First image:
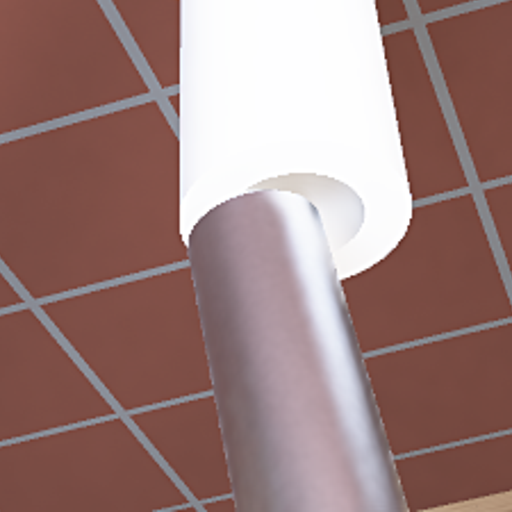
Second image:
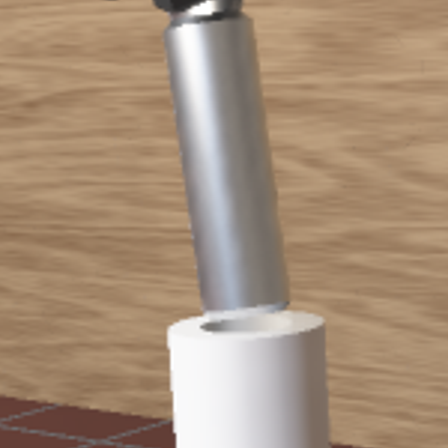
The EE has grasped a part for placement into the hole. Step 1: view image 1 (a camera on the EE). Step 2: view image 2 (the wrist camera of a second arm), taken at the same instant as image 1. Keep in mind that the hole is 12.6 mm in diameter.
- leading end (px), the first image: [252, 225]
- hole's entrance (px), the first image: [295, 218]
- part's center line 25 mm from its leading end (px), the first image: [318, 498]
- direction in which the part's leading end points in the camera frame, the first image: [-0.22, -0.61, 0.76]
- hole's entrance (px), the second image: [246, 324]
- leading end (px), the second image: [248, 315]
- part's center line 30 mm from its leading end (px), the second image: [216, 86]
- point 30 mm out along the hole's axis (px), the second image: [232, 98]
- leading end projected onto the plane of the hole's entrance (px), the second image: [249, 330]
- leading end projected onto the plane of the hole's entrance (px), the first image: [251, 207]

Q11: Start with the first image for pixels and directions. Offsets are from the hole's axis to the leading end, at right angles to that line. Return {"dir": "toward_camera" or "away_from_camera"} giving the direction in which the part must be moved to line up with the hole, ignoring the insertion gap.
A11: {"dir": "away_from_camera"}

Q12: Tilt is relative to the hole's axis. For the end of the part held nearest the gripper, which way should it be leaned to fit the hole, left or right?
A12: left

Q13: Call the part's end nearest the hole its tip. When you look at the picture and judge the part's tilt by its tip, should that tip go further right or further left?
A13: The tip should go further right.
